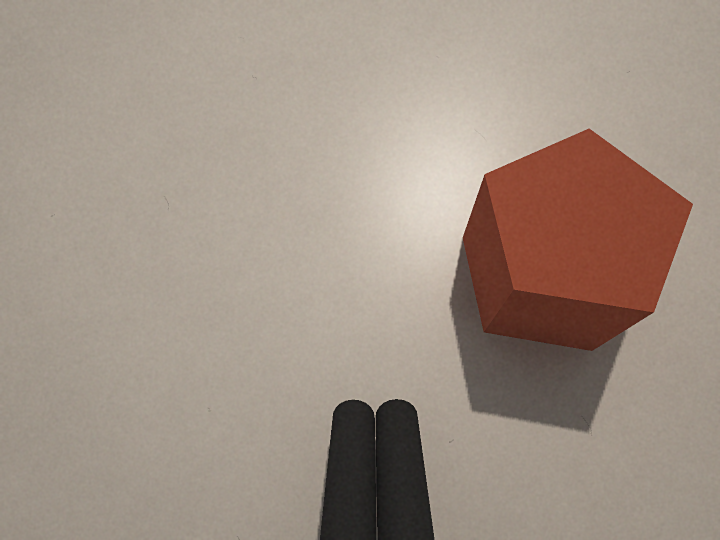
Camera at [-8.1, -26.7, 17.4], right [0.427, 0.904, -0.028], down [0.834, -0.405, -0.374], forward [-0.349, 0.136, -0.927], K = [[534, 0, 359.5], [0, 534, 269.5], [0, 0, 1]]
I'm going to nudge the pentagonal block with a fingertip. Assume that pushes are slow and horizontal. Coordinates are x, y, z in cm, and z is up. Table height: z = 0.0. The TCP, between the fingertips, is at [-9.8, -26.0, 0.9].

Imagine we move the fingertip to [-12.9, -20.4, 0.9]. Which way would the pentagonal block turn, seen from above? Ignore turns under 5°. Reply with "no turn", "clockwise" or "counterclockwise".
clockwise

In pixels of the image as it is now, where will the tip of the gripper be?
[485, 256]

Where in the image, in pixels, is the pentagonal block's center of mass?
[561, 249]

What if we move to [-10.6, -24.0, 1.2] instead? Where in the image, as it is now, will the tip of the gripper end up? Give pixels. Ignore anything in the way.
[421, 366]

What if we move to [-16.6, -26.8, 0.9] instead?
[265, 243]
